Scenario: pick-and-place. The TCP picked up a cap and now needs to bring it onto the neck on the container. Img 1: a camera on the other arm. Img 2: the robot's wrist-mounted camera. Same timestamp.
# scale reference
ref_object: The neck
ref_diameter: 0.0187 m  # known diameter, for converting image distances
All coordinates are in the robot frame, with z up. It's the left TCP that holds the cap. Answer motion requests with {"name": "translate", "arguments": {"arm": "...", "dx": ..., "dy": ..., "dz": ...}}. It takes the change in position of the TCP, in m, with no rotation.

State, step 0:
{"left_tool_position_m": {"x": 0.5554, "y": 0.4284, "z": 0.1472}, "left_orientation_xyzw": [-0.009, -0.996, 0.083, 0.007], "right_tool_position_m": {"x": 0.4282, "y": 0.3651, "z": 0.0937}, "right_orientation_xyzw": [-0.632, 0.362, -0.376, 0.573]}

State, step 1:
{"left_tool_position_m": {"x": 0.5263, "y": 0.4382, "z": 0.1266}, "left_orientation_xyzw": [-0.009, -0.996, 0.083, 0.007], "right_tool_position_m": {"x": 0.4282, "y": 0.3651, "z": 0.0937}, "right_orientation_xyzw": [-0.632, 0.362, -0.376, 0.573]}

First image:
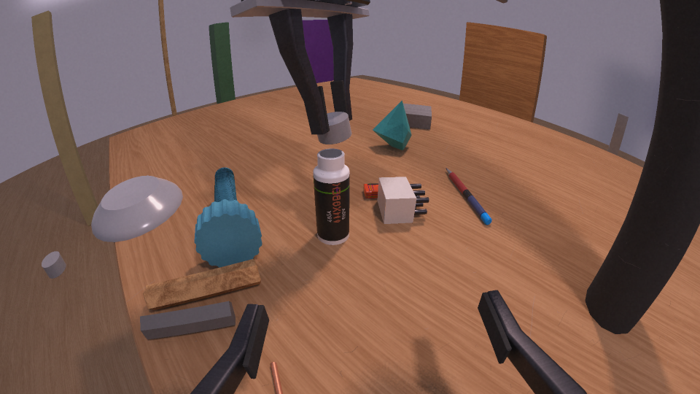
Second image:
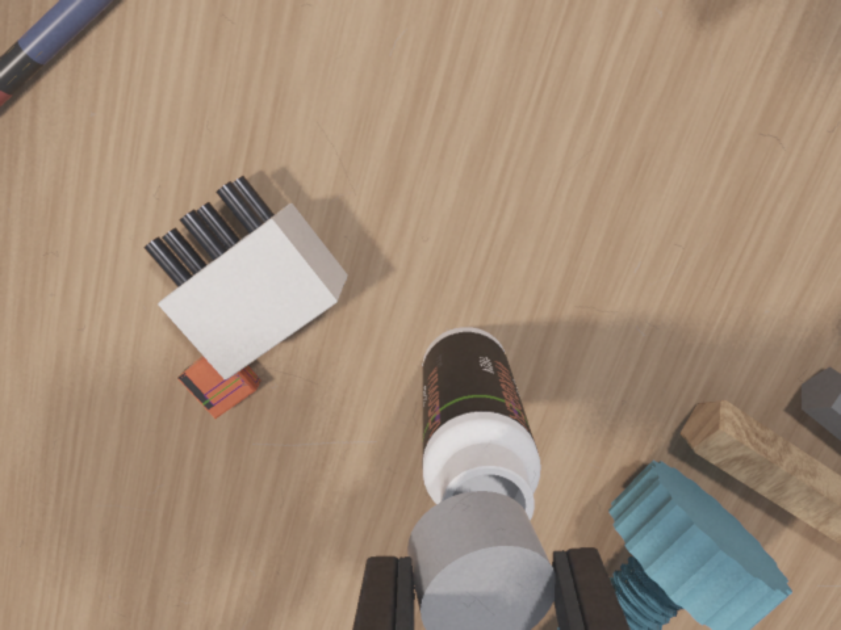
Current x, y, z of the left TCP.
{"x": 0.5263, "y": 0.4382, "z": 0.1266}
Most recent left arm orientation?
[-0.009, -0.996, 0.083, 0.007]
